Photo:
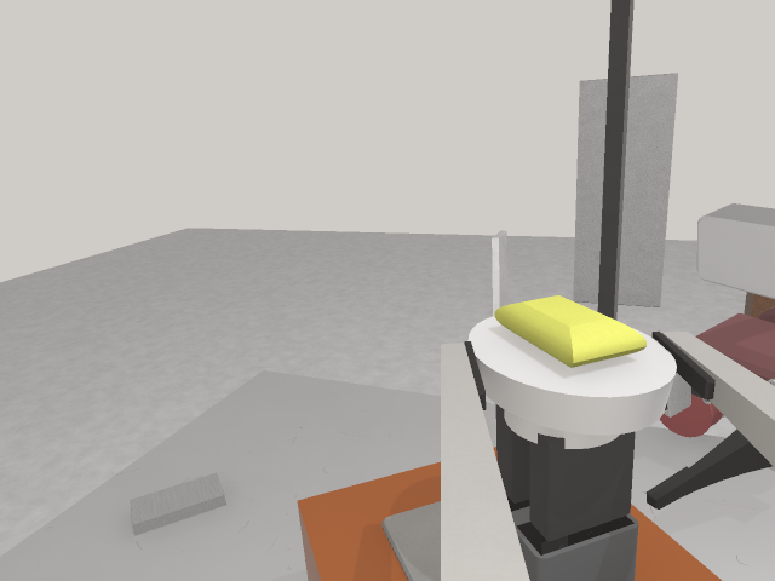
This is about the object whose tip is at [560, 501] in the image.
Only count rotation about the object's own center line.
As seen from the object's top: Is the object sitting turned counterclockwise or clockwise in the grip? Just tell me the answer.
Counterclockwise
